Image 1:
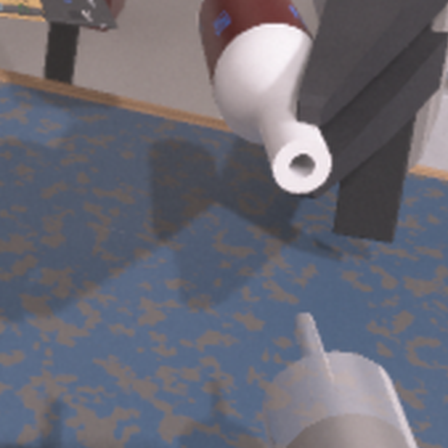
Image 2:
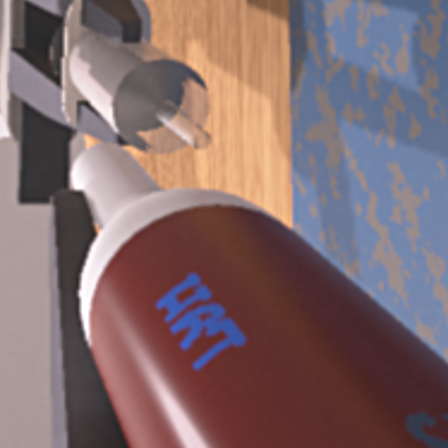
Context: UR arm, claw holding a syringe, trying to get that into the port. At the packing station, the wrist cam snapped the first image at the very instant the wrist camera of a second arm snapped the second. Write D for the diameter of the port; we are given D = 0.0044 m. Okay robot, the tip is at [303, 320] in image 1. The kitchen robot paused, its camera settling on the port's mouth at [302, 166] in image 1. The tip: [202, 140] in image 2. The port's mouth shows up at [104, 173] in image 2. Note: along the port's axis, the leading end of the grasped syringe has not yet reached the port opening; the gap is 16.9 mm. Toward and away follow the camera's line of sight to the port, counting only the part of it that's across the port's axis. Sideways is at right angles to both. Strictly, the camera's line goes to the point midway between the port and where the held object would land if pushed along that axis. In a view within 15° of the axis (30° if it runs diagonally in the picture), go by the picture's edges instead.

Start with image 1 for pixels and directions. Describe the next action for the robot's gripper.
Shift the syringe 7.8 mm right and 18.7 mm towards the camera. Then guide it straight in.
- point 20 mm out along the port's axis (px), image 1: [322, 217]
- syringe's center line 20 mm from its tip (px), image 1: [323, 391]
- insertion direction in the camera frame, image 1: [0.01, -0.58, 0.82]
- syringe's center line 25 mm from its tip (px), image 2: [159, 105]
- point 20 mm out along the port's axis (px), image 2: [78, 137]
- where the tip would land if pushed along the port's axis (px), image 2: [240, 172]
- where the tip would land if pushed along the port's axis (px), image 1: [288, 271]
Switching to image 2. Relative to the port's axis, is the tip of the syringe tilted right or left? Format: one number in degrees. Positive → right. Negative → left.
0
